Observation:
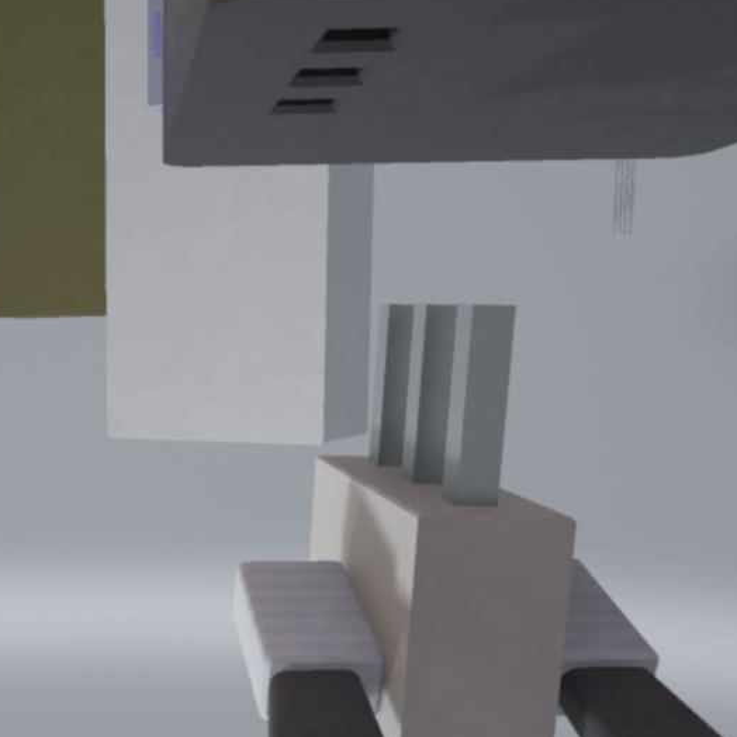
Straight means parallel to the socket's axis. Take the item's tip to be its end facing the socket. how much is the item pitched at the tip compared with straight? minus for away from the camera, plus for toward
+2°
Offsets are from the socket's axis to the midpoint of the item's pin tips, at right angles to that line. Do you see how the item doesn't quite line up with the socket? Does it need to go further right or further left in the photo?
It needs to go further left.
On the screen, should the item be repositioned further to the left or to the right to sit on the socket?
It should be repositioned further to the left.
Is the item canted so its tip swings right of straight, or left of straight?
Right
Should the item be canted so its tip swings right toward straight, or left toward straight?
Left
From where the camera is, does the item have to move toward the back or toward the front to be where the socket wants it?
front
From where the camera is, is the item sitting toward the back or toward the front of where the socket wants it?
back
